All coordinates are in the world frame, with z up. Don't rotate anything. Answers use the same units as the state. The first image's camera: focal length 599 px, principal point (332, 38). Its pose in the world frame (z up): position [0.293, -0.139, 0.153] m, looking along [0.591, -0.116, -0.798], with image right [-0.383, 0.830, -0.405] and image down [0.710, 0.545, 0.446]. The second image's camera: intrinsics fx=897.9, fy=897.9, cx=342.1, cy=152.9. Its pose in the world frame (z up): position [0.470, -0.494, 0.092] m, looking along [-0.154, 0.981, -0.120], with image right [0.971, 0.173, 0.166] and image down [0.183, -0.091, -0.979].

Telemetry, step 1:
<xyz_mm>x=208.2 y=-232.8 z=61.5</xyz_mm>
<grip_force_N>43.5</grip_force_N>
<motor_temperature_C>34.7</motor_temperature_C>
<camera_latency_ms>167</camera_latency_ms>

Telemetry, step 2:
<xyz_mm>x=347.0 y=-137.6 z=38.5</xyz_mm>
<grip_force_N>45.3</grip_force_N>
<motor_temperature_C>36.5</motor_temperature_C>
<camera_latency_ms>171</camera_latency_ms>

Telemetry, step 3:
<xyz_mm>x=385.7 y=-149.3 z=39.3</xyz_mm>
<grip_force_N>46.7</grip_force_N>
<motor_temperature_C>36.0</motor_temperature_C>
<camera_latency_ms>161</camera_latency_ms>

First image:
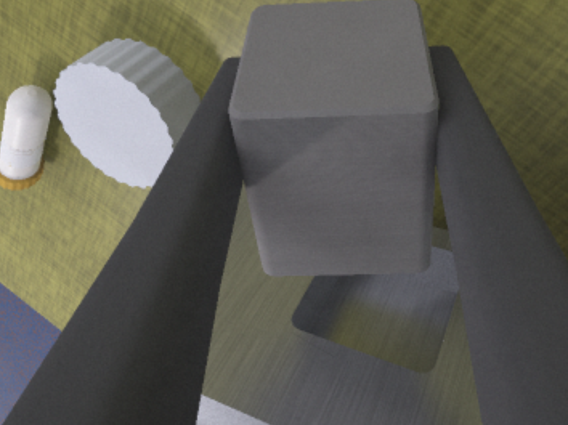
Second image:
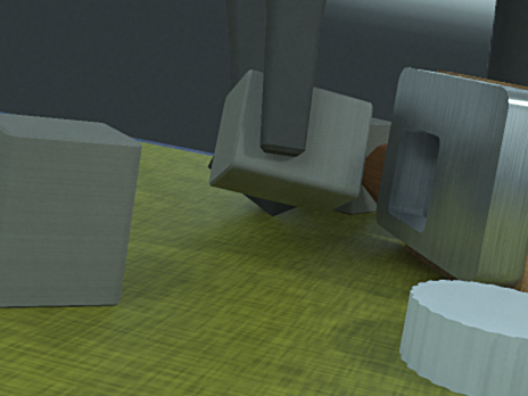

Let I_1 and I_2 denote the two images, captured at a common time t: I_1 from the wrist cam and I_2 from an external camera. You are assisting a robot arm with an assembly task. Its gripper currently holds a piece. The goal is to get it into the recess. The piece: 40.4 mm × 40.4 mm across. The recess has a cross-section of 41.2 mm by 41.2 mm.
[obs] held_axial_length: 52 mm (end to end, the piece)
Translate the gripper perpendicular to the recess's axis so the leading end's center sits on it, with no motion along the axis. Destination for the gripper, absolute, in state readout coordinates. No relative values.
x=382.2 y=-143.0 z=34.4
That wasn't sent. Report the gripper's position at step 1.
x=208.2 y=-232.8 z=61.5
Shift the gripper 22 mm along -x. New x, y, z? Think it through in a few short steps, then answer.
Now at x=385.7 y=-149.3 z=39.3
Move by x=-22.0 y=0.0 z=0.0
x: 385.7 - 22.0 = 363.7
y: -149.3 + 0.0 = -149.3
z: 39.3 + 0.0 = 39.3
Answer: x=363.7 y=-149.3 z=39.3
